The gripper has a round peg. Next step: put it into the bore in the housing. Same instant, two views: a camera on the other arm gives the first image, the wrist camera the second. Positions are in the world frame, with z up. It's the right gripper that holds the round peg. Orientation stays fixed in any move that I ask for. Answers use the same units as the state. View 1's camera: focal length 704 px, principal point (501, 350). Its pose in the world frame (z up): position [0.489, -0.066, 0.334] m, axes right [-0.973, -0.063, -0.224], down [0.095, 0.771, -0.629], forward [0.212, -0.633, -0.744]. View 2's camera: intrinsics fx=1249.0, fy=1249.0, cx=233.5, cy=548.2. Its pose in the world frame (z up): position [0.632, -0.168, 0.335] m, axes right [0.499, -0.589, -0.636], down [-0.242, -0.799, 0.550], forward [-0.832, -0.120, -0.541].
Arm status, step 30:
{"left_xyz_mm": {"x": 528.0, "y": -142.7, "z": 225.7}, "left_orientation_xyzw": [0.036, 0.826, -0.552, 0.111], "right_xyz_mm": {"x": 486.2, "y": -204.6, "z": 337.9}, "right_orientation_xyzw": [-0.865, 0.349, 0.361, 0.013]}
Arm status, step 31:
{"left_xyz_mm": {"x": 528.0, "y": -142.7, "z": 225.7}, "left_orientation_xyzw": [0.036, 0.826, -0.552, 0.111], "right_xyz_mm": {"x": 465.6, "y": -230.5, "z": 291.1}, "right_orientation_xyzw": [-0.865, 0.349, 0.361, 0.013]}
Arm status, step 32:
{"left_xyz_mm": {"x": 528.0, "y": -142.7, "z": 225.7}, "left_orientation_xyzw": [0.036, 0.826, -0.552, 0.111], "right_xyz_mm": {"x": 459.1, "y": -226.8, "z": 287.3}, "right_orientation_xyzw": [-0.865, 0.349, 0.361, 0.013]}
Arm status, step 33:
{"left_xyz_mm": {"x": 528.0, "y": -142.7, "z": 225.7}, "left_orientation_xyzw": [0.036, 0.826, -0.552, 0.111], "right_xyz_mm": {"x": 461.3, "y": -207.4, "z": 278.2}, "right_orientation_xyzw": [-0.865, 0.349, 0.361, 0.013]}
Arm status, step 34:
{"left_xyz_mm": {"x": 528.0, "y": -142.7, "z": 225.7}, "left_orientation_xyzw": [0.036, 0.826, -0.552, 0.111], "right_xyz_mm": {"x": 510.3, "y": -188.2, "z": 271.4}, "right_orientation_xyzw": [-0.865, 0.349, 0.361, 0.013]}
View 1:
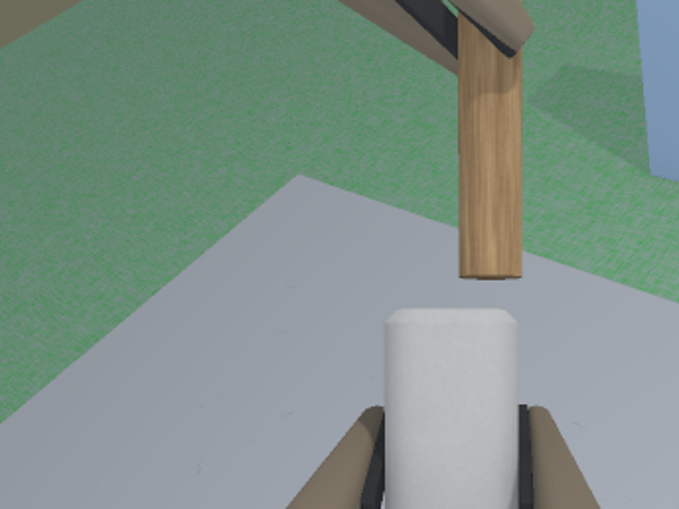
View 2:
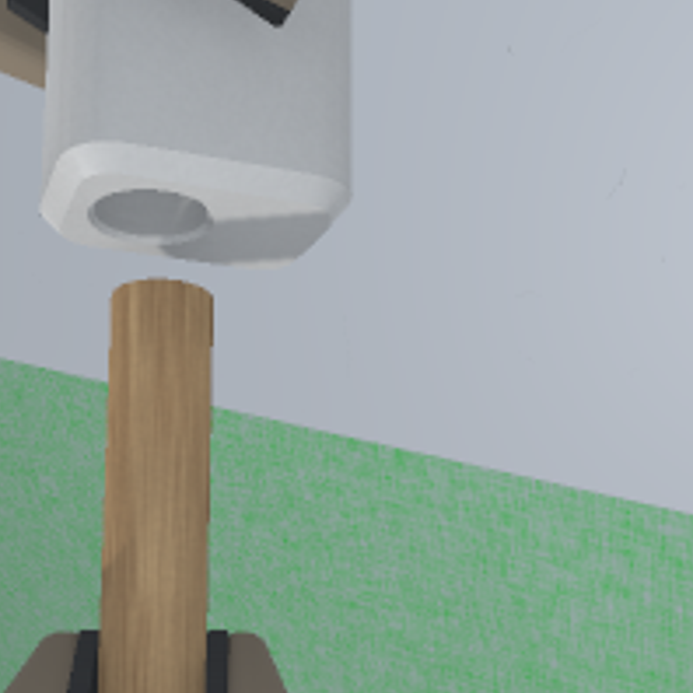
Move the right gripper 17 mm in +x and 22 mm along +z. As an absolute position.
{"x": 527.3, "y": -188.2, "z": 293.4}
